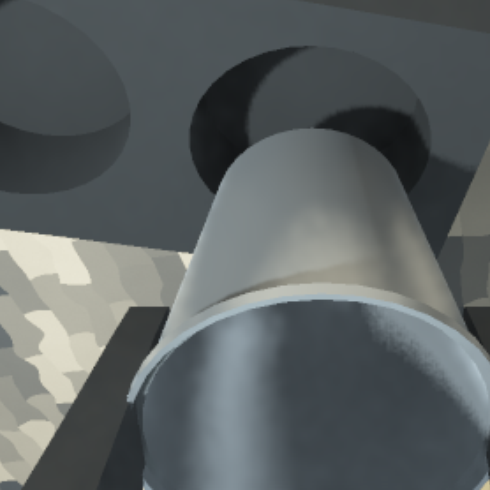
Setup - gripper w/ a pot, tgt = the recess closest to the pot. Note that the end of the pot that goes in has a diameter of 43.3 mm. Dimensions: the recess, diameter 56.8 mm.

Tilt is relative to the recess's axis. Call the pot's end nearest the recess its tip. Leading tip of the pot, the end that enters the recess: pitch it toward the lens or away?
Toward the lens

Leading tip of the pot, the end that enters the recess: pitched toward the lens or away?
Away

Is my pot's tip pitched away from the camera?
Yes.

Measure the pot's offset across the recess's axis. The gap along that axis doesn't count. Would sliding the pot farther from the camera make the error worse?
Yes
